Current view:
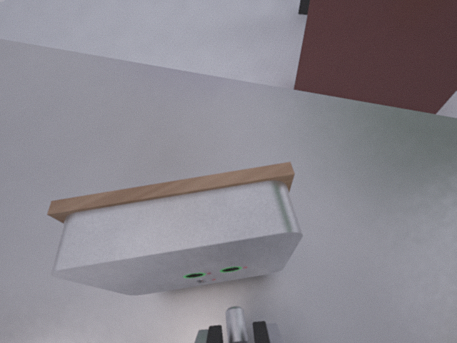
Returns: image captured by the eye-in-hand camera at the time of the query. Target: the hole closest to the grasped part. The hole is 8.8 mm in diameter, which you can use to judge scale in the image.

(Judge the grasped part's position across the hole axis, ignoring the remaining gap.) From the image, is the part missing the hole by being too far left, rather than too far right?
Yes
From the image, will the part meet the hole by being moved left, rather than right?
No
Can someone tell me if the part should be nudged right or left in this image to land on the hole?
It should be nudged right.
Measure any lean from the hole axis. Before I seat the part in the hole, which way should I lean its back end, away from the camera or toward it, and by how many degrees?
Away from the camera, by 11.0 degrees.
